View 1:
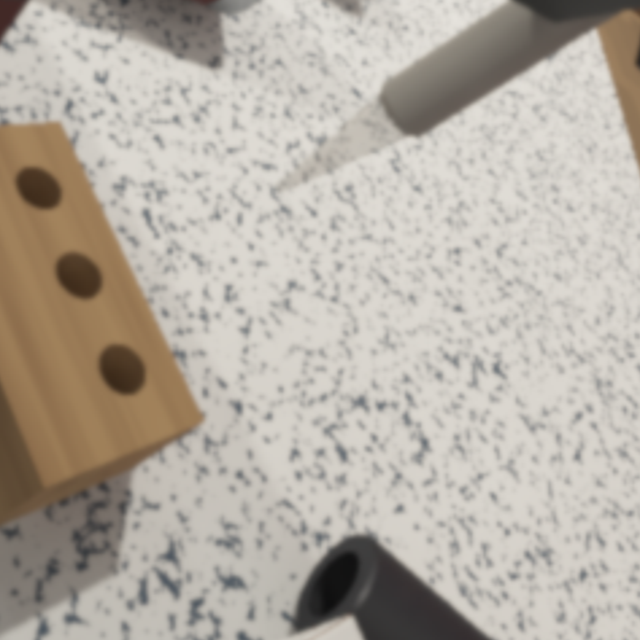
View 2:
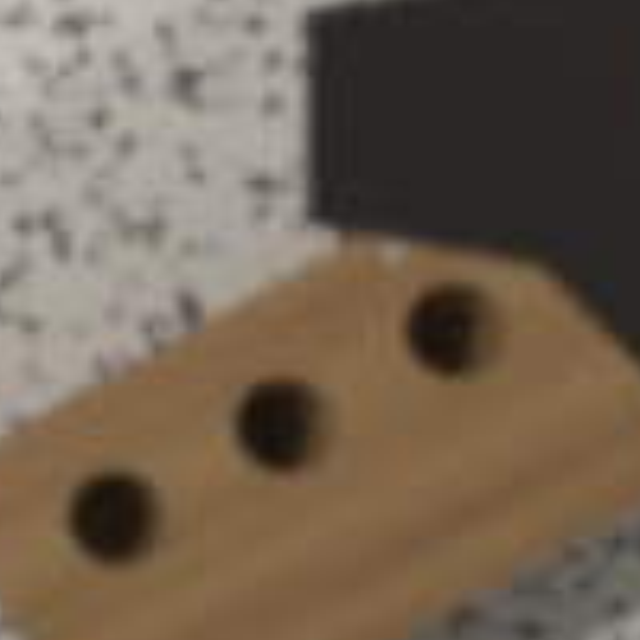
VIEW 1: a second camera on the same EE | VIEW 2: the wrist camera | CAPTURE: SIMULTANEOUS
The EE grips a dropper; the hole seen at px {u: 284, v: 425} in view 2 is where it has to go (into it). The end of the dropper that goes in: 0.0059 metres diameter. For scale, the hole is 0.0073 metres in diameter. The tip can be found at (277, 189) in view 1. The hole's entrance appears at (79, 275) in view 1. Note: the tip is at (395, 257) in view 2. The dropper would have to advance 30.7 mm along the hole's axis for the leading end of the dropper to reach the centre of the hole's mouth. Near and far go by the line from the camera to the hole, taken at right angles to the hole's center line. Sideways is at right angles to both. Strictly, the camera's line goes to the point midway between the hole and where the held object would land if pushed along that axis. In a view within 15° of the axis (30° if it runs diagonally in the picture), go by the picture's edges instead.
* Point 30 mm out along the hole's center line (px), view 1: (205, 154)
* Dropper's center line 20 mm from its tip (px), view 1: (418, 99)
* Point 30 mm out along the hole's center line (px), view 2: (370, 420)
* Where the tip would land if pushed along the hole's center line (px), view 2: (303, 291)
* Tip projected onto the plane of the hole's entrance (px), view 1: (142, 304)

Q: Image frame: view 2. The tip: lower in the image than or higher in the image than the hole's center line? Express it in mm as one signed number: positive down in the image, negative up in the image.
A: -10.0

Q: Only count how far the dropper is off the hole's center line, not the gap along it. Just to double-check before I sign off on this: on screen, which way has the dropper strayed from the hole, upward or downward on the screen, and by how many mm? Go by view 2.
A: Upward, 10.0 mm

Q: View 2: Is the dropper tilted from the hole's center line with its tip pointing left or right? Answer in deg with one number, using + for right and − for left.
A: 6

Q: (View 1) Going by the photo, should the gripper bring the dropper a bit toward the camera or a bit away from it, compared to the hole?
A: A bit toward the camera, 5.0 mm.

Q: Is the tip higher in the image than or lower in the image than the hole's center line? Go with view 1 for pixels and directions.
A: Lower

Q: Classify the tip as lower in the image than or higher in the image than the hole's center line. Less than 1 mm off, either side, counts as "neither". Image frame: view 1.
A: Lower
